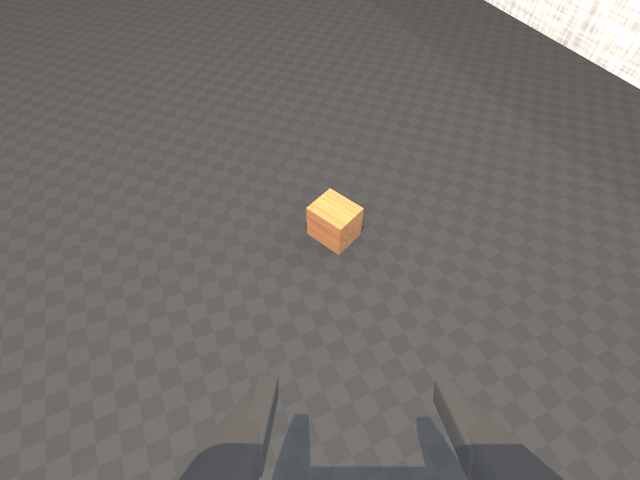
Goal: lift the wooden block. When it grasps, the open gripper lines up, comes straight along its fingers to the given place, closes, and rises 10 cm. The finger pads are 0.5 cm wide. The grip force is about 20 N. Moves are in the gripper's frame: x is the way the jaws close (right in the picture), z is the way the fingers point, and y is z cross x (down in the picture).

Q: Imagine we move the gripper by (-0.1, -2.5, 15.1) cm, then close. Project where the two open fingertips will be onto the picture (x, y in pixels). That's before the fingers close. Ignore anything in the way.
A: (303, 226) and (374, 227)

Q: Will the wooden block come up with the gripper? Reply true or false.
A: true

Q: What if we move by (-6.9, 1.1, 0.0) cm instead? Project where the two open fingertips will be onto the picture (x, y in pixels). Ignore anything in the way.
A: (64, 412) and (214, 415)

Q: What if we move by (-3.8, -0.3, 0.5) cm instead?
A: (164, 367) and (312, 370)
